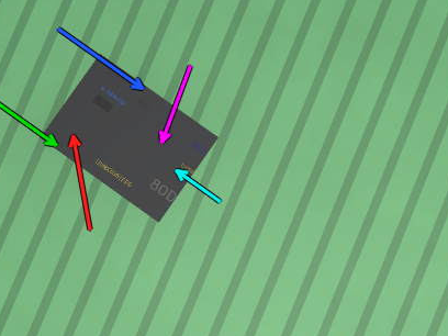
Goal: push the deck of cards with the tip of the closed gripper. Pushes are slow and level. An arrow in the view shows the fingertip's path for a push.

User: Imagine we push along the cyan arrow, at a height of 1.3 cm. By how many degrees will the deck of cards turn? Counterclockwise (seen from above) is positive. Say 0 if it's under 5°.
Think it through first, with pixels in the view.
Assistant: The push goes from (219, 201) to (177, 170).
In the view, it goes mostly left.
The center of mass is at (129, 136).
The push's line passes through the center of mass.
Pushing left, through the center of mass, slides it with almost no turn.
Answer: 0
